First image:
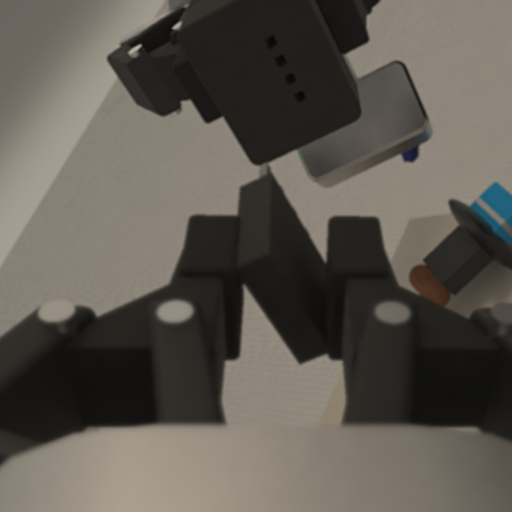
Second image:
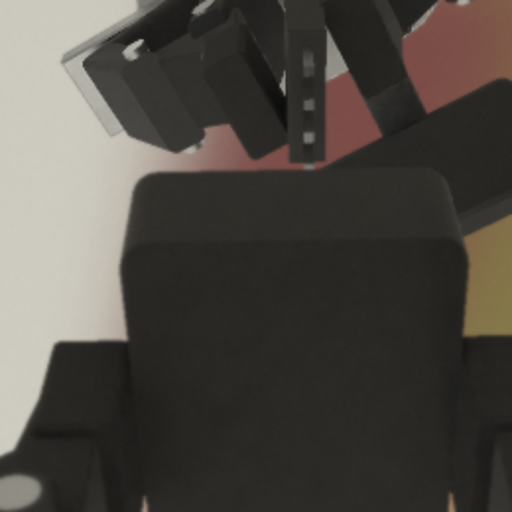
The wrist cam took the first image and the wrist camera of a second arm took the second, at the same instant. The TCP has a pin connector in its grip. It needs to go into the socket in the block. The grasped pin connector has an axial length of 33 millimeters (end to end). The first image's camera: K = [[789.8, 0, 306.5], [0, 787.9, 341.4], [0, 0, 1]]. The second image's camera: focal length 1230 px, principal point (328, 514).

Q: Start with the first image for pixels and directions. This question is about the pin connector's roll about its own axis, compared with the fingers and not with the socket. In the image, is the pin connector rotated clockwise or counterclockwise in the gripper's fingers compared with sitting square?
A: counterclockwise
